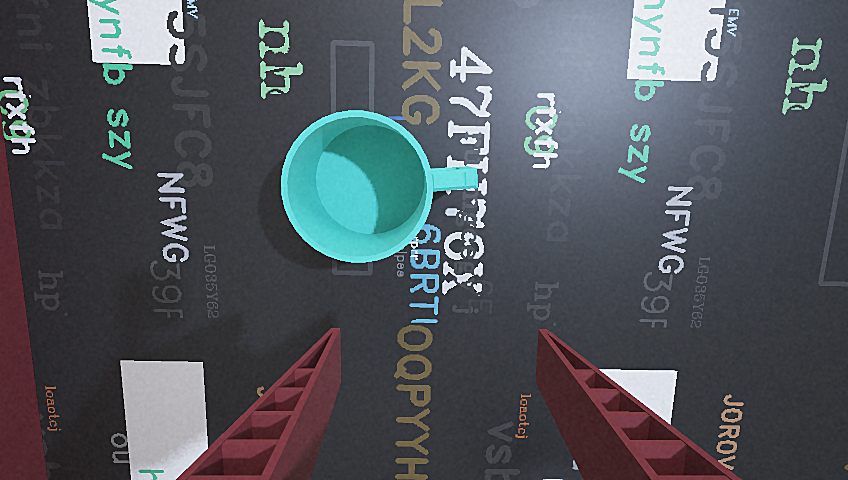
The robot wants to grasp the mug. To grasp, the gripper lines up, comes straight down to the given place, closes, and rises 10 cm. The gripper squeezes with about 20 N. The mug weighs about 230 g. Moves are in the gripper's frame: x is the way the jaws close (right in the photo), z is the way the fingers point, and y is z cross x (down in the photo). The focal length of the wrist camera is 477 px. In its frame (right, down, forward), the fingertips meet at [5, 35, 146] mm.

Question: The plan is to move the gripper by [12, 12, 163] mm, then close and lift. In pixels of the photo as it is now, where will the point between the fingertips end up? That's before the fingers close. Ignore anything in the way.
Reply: [445, 268]

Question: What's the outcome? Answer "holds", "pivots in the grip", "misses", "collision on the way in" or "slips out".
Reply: misses

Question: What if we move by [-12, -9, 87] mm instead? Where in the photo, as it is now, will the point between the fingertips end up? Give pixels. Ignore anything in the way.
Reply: [405, 262]

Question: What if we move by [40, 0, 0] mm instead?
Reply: [570, 355]

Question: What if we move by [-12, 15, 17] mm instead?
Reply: [402, 375]

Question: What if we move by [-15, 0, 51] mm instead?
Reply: [397, 303]

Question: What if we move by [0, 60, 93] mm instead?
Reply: [428, 388]

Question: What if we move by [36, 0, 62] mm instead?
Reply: [514, 296]

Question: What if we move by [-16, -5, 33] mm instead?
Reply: [391, 305]

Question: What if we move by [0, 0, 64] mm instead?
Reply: [432, 294]
